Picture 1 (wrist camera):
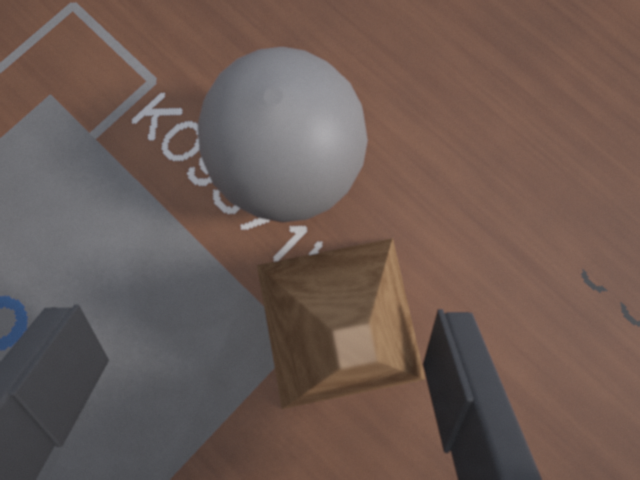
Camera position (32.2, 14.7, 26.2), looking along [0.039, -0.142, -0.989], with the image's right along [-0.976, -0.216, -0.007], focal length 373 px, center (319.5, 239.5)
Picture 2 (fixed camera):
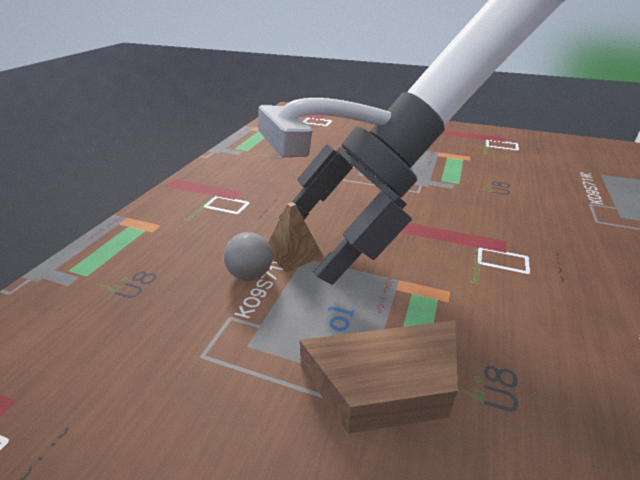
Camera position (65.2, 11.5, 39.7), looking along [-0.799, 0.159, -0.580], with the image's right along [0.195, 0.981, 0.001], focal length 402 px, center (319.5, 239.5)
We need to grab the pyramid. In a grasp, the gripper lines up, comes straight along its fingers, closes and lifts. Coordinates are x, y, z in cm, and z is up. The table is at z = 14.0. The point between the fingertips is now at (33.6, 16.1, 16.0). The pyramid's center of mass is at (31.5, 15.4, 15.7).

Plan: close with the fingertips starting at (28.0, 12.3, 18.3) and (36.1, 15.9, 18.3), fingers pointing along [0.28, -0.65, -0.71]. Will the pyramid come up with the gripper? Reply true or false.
true
